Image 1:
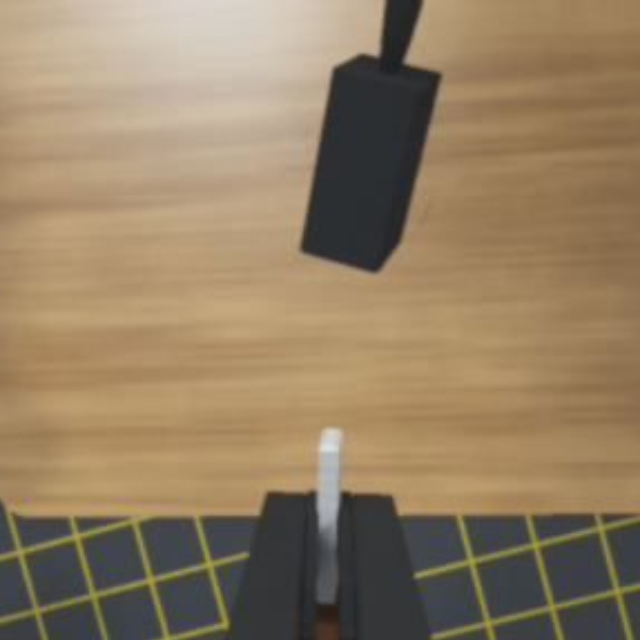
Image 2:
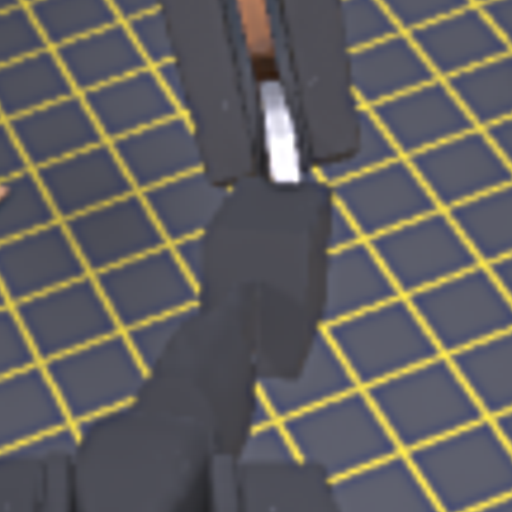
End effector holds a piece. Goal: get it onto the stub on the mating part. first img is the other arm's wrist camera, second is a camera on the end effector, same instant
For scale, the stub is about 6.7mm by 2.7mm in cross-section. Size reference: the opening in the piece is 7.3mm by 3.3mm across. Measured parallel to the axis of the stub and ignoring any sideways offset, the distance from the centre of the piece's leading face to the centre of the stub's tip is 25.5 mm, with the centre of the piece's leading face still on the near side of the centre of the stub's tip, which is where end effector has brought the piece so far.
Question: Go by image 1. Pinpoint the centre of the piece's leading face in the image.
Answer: (351, 247)
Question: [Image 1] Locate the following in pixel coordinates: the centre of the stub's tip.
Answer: (330, 436)
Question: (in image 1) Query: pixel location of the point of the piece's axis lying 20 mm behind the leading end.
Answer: (389, 73)
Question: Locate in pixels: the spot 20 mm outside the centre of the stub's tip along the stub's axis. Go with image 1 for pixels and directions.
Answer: (334, 291)
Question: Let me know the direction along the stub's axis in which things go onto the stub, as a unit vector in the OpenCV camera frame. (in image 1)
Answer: [-0.01, 0.87, 0.49]
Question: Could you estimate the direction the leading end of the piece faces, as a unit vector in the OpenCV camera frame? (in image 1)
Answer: [-0.18, 0.79, 0.58]
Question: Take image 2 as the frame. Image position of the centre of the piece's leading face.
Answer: (281, 247)
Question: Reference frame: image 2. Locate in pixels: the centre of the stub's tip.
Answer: (285, 169)
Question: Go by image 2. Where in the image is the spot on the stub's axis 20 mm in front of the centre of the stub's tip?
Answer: (297, 226)
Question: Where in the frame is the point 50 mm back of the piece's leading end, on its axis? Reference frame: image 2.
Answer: (198, 411)
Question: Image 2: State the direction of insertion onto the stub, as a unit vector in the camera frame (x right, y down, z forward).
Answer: [0.03, -0.46, 0.89]
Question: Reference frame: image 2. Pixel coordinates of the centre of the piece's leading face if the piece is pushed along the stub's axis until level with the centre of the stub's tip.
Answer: (267, 172)
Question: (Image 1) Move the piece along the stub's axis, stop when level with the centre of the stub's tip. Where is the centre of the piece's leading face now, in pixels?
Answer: (345, 436)
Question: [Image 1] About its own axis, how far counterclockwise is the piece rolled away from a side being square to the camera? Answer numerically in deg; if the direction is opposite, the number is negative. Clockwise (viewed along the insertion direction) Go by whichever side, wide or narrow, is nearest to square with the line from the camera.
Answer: -10.3
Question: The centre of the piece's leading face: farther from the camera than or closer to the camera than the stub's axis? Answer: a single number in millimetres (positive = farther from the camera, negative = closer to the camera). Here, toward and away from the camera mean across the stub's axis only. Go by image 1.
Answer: -0.1
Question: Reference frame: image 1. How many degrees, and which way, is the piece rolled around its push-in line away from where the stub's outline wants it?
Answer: 10.2° clockwise.
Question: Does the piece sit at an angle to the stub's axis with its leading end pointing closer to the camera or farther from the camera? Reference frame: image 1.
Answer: Farther
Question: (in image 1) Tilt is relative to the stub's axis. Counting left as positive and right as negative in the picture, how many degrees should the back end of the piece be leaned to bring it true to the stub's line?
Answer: 10.1°
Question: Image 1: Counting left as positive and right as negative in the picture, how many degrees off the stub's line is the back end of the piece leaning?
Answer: -10.1°
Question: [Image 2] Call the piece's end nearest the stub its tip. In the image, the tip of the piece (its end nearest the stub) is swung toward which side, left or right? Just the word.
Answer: right
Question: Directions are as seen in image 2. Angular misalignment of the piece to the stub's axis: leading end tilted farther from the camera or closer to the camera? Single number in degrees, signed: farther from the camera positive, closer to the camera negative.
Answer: +6.2
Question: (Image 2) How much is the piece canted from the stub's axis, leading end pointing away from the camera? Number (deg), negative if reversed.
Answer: +6.2
